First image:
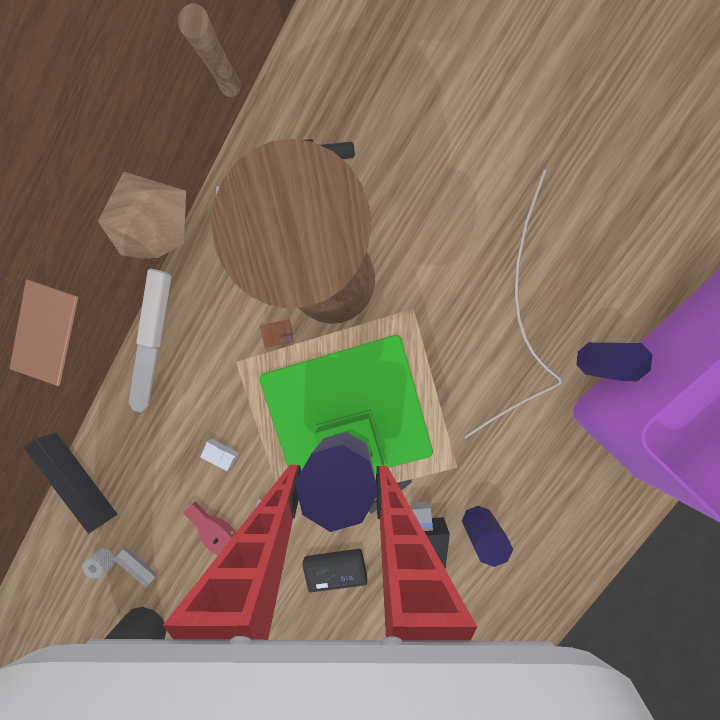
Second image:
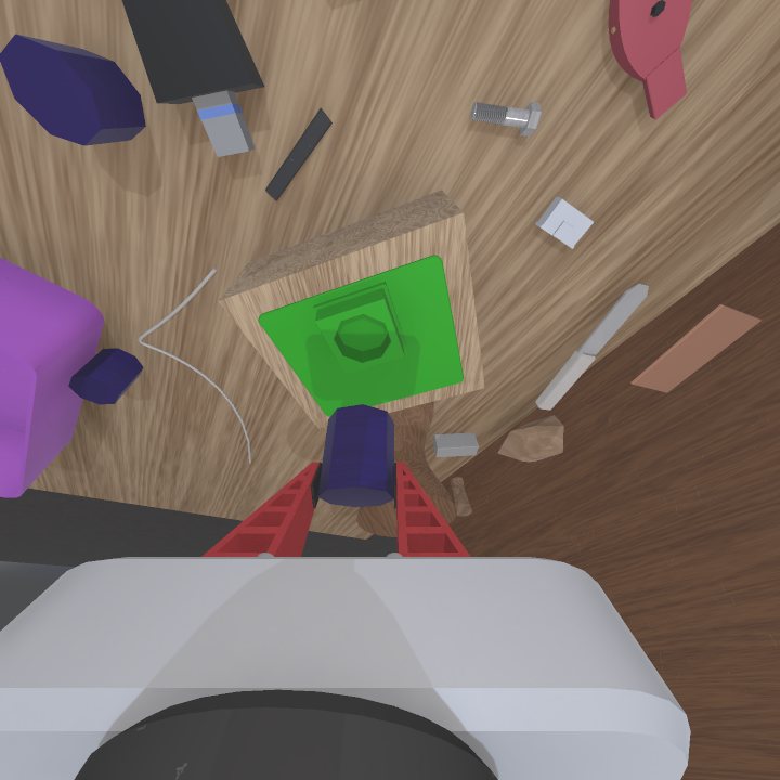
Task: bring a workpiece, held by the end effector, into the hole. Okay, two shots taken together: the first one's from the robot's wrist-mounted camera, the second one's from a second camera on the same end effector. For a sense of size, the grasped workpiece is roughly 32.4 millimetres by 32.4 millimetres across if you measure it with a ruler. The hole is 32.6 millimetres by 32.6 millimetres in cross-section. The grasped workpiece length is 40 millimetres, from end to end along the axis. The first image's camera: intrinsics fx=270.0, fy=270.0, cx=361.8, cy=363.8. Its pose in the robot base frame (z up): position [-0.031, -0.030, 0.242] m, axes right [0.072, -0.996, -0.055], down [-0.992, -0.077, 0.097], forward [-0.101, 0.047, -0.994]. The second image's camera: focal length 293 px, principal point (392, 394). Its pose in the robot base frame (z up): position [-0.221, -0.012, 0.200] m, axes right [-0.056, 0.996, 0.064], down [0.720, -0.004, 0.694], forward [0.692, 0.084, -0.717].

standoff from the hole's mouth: 51.7 mm
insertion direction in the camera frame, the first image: [0.05, -0.10, 0.99]
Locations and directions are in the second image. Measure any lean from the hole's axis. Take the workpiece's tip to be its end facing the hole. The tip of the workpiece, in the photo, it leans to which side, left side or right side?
right
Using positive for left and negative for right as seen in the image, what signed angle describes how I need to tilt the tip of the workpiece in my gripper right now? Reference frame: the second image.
3°
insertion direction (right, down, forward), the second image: [-0.06, -0.69, 0.72]
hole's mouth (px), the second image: (362, 340)
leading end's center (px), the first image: (342, 463)
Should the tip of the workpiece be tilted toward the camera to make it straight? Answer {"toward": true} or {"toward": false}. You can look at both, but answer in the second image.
{"toward": false}
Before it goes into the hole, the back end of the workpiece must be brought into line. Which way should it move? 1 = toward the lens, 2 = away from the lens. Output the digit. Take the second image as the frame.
1
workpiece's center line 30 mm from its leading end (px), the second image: (357, 477)
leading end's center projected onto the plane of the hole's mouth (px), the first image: (351, 431)
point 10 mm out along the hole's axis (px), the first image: (347, 458)
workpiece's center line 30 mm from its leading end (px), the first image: (338, 480)
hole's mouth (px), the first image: (349, 452)
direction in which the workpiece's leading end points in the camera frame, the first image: [-0.01, 0.11, 0.99]
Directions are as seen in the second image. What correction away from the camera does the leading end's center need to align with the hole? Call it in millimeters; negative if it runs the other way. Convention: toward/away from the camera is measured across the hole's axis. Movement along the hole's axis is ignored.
-16.5
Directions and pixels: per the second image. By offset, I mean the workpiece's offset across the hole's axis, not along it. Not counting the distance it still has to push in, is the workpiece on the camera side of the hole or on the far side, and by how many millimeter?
On the far side, 16.5 mm.
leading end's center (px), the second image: (361, 421)
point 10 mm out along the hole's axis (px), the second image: (362, 350)
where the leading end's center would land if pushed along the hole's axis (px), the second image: (362, 362)
